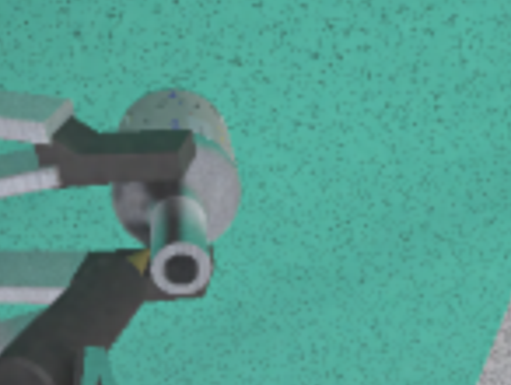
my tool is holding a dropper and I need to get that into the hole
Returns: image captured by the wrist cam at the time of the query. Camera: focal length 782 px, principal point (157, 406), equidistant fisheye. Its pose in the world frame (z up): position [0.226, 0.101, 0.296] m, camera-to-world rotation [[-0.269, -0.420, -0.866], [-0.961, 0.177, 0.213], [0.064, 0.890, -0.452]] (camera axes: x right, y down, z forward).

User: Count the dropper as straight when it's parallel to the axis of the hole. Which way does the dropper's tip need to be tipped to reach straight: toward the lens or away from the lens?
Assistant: Toward the lens, by 13°.
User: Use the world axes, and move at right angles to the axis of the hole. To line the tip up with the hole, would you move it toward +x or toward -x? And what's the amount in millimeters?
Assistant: -x, 9.1 mm
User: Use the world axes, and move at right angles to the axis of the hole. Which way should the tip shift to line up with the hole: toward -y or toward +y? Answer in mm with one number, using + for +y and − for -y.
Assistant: -7.6
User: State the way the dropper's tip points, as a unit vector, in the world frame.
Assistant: [-0.62, -0.12, -0.77]
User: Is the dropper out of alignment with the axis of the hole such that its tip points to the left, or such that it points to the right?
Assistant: Right
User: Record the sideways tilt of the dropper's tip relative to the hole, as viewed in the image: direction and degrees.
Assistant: Right, 13°
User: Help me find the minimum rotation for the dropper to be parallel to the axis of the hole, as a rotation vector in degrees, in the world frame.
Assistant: [9, -16, -5]
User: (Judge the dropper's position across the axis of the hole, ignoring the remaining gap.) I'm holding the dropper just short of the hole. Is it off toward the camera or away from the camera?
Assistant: It's off toward the camera.
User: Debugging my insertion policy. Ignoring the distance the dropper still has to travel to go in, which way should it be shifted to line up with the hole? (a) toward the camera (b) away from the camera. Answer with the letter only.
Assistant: b
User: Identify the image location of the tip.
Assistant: (147, 251)
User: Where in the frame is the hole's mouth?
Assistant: (181, 269)
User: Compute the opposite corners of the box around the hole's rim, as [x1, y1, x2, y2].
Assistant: [162, 253, 199, 285]
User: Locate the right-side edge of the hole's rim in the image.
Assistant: (199, 269)
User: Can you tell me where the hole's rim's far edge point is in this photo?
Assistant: (181, 285)
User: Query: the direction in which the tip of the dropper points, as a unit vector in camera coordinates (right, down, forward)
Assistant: [0.23, -0.45, 0.86]
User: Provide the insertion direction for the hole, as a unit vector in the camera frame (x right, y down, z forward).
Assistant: [-0.01, -0.64, 0.77]
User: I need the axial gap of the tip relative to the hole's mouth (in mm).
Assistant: 2.1 mm
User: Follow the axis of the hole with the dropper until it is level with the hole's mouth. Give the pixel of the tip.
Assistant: (147, 248)
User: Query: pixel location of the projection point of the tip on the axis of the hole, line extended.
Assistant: (181, 273)
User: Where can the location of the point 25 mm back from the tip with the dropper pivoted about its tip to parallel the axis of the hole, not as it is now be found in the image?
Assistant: (146, 298)
